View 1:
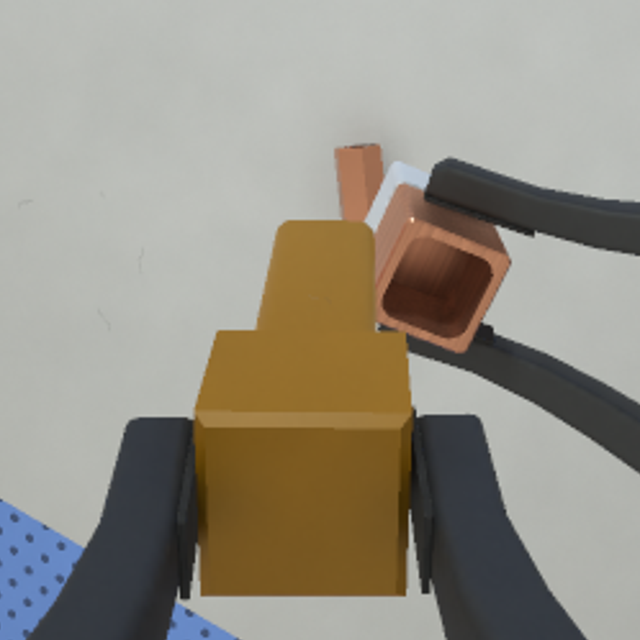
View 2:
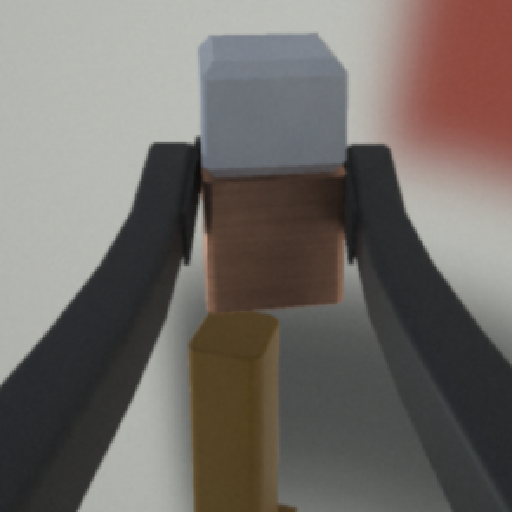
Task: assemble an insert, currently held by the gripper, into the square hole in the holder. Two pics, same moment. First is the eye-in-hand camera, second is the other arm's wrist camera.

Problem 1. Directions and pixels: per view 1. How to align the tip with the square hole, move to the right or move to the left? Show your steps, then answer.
Tip at (325, 265), square hole at (437, 288)
Gap along the axis ≈ 21.5 mm
Pushed straight in, it lands at (322, 216)
Its miss has a component of 100.2 px to the left
Scale that way ≈ 6.44 px/mm
Offset = 100.2 / 6.44 = 15.6 mm
So: Right
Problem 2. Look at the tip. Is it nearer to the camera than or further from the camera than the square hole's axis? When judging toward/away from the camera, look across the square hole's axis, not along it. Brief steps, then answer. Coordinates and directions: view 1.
View 1: tip at (325, 265), square hole at (437, 288)
View 2: tip at (234, 330), square hole at (269, 277)
Let g be the gap along the axis, d the offset away from view 1's camera, and s the offset to the right in view 1
s ≈ -15.6 mm
In view 1 it looks -7.2 mm out along the axis: 0.39 g + 0.92 d + 0.1 s = -7.2
In view 2 it looks 8.9 mm out along the axis: 0.88 g + 0.23 d + 0.42 s = 8.9
Solving: g = 21.5 mm, d = -15.3 mm
So: Nearer
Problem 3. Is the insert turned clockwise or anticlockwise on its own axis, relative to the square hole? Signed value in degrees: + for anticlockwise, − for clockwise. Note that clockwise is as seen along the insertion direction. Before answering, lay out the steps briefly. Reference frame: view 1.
Across its tip, its midline runs from (279, 265) to (370, 266)
Matched to the square hole, that would run from (283, 248) to (366, 282)
So it's rolled about 23° anticlockwise
So: 23
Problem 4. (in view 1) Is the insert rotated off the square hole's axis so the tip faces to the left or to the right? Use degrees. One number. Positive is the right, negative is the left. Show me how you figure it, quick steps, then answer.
Tip at (325, 265)
50 mm back along its center line: (310, 432)
If it were straight, that would be at (335, 442)
The difference has a component of 23.0 px to the left
At about 10.1 px/mm, that's 23.0 / 10.1 = 2.3 mm
Its tail end leans asin(2.3 / 50) = 3° that way, so its tip points to the right
So: 3
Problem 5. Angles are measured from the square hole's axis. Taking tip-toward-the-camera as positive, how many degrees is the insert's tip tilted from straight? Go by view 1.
-2 degrees
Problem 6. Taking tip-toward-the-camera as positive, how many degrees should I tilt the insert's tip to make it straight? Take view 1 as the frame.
2 degrees
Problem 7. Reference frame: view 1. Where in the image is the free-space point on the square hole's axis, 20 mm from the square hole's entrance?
(451, 340)
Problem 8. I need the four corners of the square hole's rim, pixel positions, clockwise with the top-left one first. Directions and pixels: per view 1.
(414, 230), (499, 265), (459, 344), (375, 311)
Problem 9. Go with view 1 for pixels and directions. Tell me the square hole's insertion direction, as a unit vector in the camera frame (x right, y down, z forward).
[-0.10, -0.38, 0.92]
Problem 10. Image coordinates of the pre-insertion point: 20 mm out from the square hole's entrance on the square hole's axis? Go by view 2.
(270, 397)
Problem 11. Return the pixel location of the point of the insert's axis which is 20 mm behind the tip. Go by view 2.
(235, 424)
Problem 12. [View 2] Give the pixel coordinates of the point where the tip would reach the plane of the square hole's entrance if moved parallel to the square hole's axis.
(232, 216)
